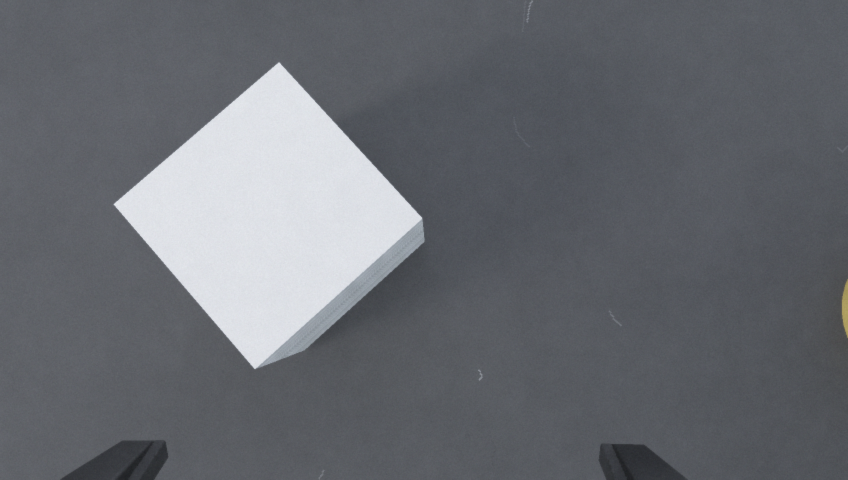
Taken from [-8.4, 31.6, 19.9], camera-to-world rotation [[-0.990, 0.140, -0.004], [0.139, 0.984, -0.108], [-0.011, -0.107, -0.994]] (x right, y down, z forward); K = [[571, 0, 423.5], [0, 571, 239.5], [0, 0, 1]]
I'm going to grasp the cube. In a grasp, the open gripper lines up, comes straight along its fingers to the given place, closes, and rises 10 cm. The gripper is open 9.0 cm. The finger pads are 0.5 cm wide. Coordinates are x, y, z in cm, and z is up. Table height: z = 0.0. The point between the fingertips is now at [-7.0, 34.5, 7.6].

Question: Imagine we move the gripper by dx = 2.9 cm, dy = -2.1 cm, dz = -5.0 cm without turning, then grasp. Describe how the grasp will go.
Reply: It slips out as the fingers close.

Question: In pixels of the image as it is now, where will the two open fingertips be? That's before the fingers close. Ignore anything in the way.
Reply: [141, 346] and [441, 348]

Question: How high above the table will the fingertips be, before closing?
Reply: 2.6 cm

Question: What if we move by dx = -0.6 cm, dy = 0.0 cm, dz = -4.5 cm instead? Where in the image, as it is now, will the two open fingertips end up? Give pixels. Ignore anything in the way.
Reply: [259, 405] and [572, 407]

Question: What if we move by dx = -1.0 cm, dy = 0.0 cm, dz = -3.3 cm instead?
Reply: [262, 410] and [600, 413]

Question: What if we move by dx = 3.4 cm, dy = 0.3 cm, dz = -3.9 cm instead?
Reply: [112, 439] and [437, 442]
